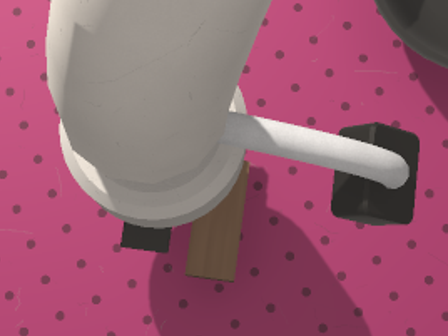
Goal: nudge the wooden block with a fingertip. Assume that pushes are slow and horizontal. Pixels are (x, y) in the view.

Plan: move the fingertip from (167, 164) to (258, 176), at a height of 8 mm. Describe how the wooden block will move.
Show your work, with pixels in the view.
In the view, it goes mostly right.
The center of mass is at (217, 219).
The push's line passes above the center of mass.
Pushing right, above the center of mass, turns it clockwise.
Answer: It slides, and turns clockwise by about 50° (seen from above).
